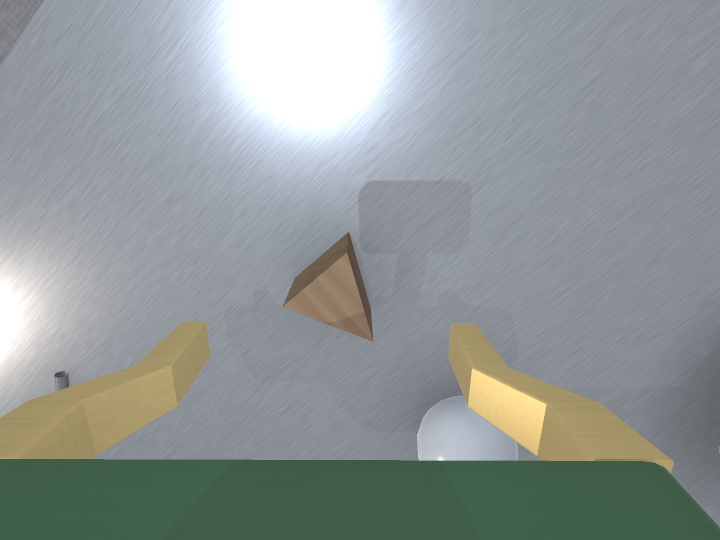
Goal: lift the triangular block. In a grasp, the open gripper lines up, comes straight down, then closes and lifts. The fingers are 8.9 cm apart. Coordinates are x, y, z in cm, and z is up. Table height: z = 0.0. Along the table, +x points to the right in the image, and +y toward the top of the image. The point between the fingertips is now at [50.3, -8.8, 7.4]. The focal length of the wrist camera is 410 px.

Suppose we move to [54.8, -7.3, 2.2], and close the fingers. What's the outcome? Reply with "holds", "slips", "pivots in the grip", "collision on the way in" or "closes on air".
collision on the way in

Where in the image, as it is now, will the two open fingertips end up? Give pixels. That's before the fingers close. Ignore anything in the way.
[335, 259] and [520, 261]

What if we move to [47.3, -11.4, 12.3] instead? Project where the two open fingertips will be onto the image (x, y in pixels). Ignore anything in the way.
[45, 510] and [369, 511]

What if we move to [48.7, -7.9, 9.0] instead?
[137, 339] and [412, 340]

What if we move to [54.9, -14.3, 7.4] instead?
[334, 459] and [550, 460]

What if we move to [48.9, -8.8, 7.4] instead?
[169, 340] and [410, 341]

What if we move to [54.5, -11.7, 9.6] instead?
[317, 448] and [578, 449]

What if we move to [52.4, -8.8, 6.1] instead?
[270, 323] and [492, 325]

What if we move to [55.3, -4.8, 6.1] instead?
[342, 226] and [583, 228]
